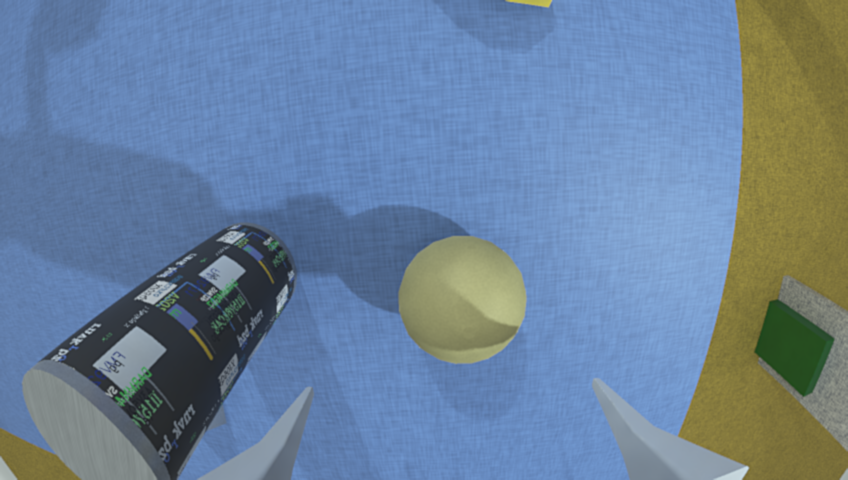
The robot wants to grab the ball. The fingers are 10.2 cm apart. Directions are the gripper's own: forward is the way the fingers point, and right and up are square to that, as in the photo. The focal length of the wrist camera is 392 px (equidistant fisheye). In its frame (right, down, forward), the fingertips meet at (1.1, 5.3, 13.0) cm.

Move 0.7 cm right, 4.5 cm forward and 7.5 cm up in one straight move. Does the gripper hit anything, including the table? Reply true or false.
false
